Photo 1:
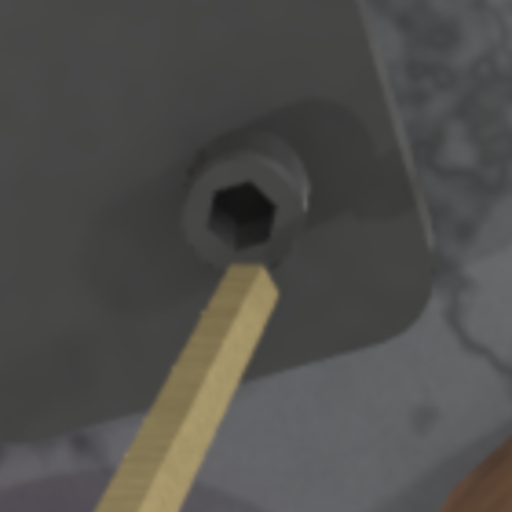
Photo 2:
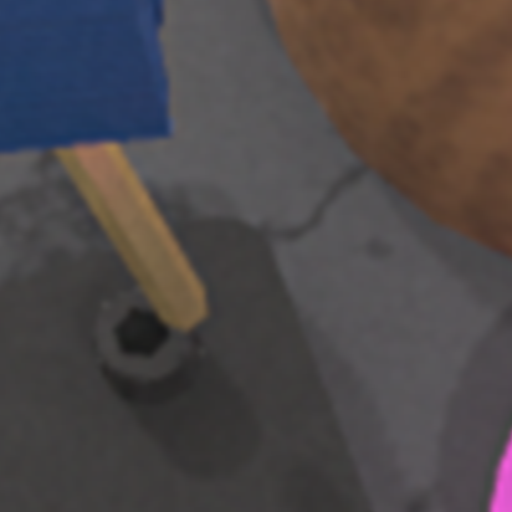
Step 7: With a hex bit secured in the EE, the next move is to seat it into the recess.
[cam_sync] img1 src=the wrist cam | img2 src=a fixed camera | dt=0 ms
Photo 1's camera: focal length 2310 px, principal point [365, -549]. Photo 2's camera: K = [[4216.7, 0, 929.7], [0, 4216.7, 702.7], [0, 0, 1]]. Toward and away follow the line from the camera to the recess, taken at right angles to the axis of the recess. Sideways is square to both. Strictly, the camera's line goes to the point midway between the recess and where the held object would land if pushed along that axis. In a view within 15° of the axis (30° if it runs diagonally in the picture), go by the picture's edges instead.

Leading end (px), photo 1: [247, 292]
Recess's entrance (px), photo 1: [241, 216]
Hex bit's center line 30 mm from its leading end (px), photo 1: [158, 467]
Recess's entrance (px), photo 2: [141, 332]
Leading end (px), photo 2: [184, 307]
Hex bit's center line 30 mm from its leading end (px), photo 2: [104, 176]
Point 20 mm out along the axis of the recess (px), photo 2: [102, 227]
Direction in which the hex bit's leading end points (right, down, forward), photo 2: [0.04, 0.25, 0.97]
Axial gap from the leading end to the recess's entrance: 2.9 mm
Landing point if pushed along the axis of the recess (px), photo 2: [189, 322]
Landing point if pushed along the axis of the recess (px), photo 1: [250, 275]

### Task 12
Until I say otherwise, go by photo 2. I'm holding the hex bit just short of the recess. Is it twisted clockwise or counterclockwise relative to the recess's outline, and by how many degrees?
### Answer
Clockwise, 15 degrees.

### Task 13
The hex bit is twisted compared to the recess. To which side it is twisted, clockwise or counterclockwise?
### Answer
Clockwise

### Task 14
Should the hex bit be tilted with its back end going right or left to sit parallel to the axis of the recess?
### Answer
Right

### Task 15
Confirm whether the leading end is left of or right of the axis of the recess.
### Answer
Right

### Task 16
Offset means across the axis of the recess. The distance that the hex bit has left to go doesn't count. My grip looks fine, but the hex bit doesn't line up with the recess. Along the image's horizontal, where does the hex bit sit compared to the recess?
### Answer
To the right of it.

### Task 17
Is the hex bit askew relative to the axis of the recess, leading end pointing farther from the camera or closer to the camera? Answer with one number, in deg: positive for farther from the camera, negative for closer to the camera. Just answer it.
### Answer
4

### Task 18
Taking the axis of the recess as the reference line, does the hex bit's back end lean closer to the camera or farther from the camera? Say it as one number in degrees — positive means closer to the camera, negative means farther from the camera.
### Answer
4
